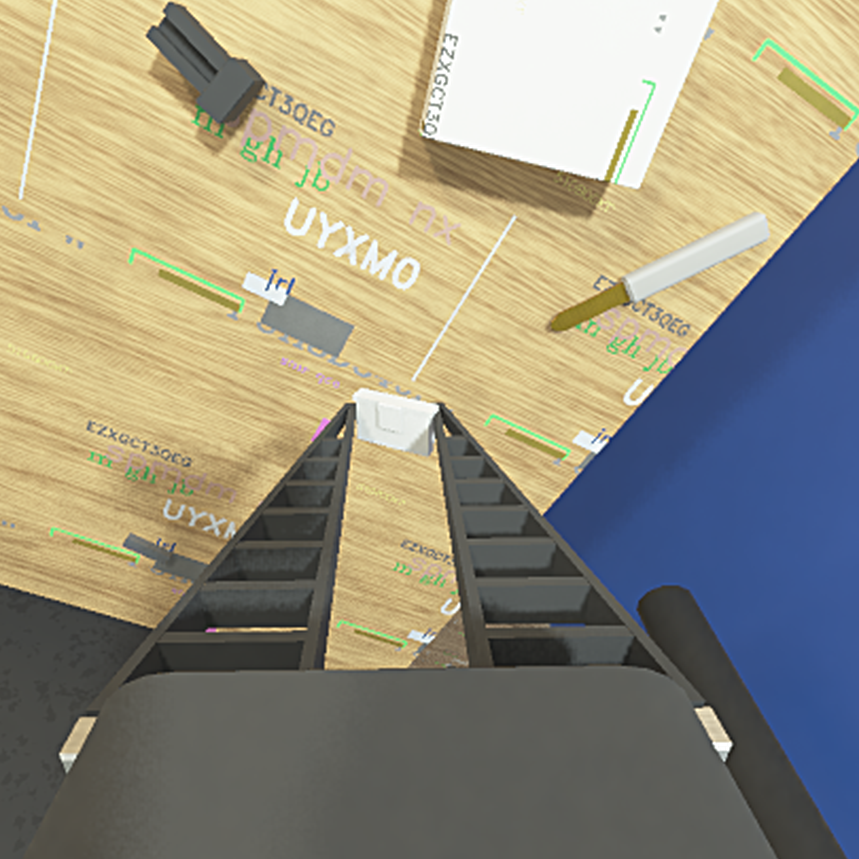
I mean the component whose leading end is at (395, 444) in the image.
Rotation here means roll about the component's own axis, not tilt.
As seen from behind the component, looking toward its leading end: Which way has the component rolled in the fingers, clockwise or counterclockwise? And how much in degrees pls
Clockwise, 26.4 degrees

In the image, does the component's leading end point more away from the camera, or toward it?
Away
